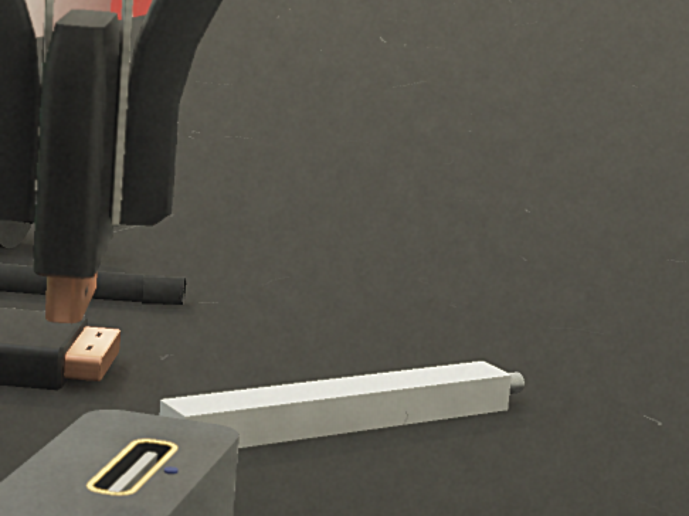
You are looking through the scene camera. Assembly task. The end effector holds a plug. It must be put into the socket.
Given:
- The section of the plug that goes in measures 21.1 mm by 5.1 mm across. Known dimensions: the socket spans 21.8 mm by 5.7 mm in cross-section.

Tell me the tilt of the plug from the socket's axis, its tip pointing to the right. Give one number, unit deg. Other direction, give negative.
0.0

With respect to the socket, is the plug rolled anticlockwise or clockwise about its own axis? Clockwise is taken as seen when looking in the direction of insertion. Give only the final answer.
anticlockwise

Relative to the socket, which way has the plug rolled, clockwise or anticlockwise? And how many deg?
14.2° anticlockwise

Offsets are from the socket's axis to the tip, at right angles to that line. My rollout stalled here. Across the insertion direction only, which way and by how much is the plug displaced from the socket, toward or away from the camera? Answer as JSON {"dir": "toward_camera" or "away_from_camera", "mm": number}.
{"dir": "away_from_camera", "mm": 4.7}

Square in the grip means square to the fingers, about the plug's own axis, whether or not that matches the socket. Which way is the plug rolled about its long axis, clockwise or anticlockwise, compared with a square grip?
clockwise

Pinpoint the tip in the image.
[71, 303]

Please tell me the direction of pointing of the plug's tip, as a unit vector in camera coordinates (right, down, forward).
[-0.10, 0.98, 0.19]

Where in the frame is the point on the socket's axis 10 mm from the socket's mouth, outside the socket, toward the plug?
[137, 400]

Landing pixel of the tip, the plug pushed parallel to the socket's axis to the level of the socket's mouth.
[63, 452]
